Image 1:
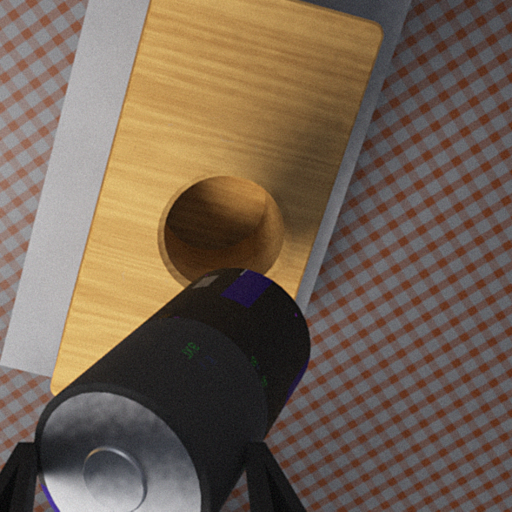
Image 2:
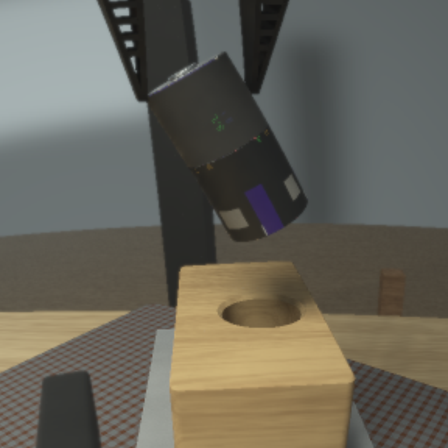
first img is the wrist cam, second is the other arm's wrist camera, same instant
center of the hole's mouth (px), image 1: (224, 236)
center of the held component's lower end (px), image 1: (240, 335)
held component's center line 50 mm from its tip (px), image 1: (146, 443)
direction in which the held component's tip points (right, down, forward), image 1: [0.44, -0.21, 0.87]
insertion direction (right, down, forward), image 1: [0.00, -0.24, 0.97]
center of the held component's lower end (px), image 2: (268, 217)
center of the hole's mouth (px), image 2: (261, 309)
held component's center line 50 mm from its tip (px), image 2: (200, 100)
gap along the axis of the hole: 41 mm
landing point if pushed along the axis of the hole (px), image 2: (270, 318)
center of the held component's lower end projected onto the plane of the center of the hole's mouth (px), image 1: (223, 272)
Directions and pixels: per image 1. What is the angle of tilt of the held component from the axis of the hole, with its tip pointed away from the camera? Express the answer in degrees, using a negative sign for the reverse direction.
9.0
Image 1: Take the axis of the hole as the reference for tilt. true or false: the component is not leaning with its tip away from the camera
false
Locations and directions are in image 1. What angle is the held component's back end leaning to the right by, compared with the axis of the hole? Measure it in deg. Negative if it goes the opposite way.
-24.8
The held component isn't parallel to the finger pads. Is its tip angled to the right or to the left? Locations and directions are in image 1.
right
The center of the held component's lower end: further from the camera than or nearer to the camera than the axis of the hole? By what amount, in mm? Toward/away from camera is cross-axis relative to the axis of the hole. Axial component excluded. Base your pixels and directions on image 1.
further, 10 mm
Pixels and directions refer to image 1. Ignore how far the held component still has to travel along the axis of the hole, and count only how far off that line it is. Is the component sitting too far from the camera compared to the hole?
Yes
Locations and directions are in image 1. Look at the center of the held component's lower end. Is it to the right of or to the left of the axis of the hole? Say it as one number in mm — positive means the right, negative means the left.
-3
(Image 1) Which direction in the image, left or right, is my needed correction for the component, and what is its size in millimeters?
Right, 3 mm
